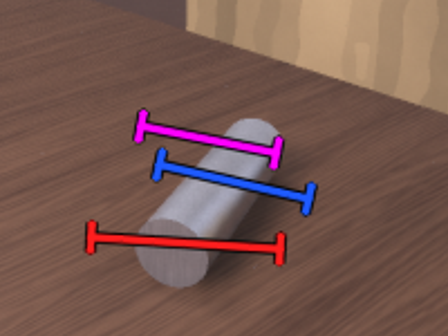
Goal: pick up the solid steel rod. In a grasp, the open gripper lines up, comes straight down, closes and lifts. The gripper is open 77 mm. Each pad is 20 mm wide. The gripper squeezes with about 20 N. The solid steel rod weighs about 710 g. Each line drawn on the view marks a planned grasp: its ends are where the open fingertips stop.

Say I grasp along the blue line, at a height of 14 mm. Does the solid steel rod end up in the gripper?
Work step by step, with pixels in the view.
Open fingertips: [159, 164] and [308, 198]
Way in: clear.
The fingers overlap it by 18 mm from their tips.
Width at the pads: 32 mm
Once gripped, the pads press on it head-on.
Weight: about 710 g
Center of mass: [217, 194], 19 mm horizontally from the middle of where it's gripped
The pads can hold that.
Answer: Yes
